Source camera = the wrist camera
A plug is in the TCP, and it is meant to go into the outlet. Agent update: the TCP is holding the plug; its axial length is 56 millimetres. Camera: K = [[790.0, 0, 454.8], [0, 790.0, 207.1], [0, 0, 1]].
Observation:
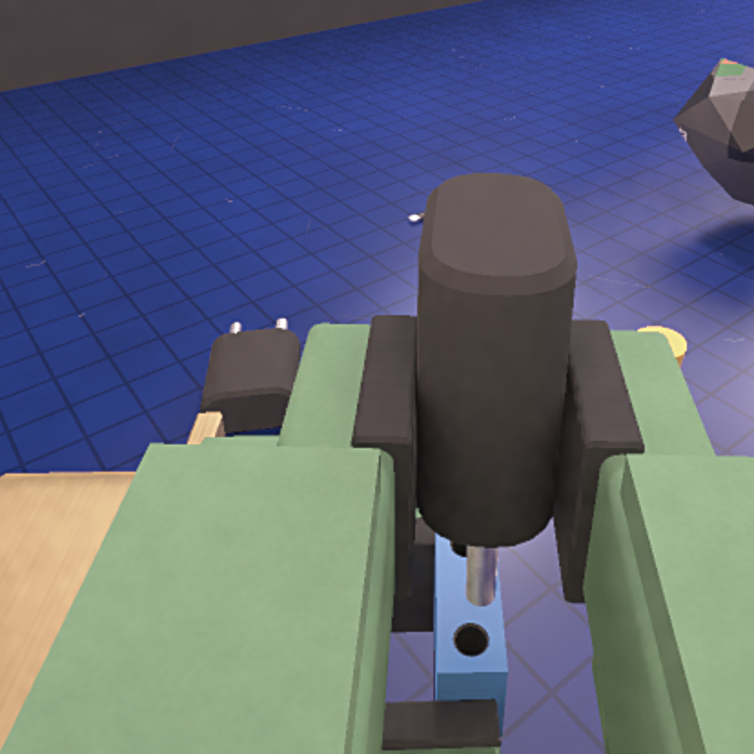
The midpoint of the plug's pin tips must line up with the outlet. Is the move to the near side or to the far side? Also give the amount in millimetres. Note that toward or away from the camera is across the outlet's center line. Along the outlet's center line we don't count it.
6.7 mm to the far side
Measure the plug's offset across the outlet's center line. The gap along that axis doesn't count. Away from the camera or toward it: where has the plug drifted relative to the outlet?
Toward it
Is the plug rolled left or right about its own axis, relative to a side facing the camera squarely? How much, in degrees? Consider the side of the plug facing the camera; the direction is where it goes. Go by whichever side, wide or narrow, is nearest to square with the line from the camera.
2 degrees right
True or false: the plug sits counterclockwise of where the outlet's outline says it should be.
False.
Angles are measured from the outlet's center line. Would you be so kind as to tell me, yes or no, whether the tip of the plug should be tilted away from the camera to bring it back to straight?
Yes
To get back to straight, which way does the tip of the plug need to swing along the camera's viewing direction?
Away from the camera
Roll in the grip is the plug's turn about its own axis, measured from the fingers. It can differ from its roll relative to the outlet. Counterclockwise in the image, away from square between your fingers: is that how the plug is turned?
No
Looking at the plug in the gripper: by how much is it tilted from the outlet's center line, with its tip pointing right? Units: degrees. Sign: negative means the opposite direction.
0
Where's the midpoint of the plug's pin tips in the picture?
(480, 544)
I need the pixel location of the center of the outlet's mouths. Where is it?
(468, 588)
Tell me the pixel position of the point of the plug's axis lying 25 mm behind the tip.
(486, 415)
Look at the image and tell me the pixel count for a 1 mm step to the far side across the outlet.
5.0
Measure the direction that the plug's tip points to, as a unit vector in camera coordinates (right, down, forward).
[-0.02, 0.92, 0.40]
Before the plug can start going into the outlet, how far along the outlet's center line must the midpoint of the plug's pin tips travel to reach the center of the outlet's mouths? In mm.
18.9 mm
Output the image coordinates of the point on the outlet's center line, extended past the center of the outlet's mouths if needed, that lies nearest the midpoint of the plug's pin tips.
(472, 510)
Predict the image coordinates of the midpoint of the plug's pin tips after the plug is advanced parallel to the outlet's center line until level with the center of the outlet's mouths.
(475, 624)
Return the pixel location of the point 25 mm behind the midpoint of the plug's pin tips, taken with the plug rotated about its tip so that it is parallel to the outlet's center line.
(487, 421)
